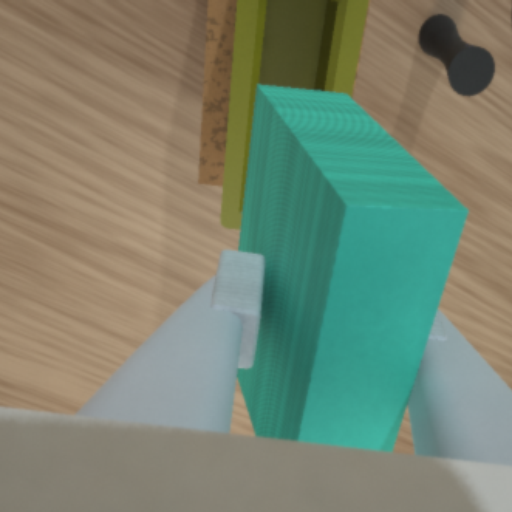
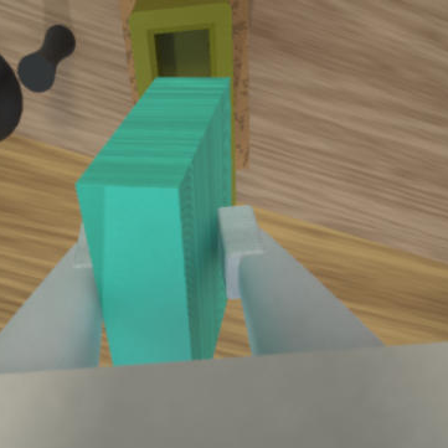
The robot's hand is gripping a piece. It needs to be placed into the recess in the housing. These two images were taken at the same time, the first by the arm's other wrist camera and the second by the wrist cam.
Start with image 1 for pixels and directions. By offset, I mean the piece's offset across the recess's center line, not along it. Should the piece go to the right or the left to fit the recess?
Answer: It should go to the right.

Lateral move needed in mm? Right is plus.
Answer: 4.4 mm

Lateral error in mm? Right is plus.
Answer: -4.4 mm

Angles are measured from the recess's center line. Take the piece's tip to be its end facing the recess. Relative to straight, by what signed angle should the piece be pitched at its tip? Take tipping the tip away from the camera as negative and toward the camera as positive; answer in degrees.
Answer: -2°

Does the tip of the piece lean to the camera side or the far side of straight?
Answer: It leans to the camera side, by 2°.

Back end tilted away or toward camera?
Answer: away

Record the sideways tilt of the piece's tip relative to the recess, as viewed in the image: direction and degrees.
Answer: Left, 12°

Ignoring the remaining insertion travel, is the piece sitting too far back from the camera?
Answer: Yes.

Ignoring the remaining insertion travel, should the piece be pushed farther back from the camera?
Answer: No.

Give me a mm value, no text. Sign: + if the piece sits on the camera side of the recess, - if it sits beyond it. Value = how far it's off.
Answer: -3.7
